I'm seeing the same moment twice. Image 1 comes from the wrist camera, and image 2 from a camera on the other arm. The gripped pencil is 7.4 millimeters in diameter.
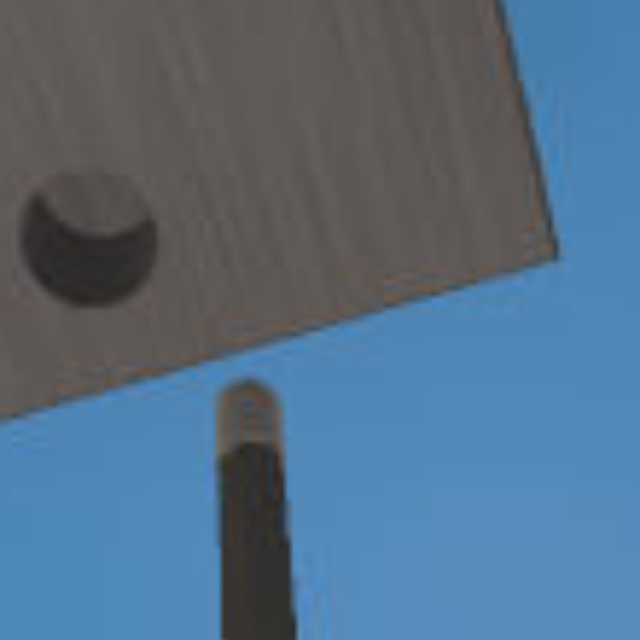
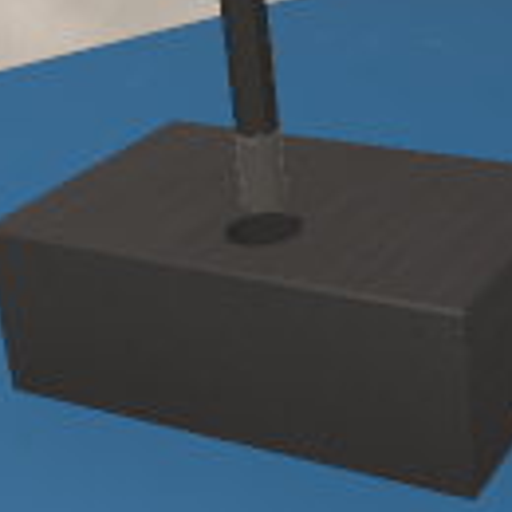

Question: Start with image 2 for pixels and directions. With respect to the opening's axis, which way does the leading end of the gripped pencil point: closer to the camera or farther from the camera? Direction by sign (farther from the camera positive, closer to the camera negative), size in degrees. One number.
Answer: 3
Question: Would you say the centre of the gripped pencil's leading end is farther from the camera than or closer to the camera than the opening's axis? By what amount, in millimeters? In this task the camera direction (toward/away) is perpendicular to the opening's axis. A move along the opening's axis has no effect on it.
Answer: closer, 22 mm
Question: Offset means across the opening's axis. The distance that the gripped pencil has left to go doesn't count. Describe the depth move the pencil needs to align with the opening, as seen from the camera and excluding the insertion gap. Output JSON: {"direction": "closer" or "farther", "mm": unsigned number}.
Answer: {"direction": "farther", "mm": 22}
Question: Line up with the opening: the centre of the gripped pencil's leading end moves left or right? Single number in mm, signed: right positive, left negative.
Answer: -1
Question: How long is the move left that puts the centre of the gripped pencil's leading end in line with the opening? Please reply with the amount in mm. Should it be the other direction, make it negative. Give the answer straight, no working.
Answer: 1
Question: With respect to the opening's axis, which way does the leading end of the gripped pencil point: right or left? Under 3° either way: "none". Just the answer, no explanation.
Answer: none
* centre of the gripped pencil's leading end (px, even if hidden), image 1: [247, 406]
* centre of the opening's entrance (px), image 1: [88, 241]
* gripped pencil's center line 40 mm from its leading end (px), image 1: [257, 594]
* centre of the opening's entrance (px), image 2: [264, 228]
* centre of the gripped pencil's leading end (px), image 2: [265, 206]
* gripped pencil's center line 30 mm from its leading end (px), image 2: [247, 41]
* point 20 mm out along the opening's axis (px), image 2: [253, 130]
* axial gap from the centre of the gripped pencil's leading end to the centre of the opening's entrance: 14 mm
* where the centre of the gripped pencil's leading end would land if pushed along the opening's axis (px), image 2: [274, 279]
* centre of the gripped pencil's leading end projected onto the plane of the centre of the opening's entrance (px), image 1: [249, 352]
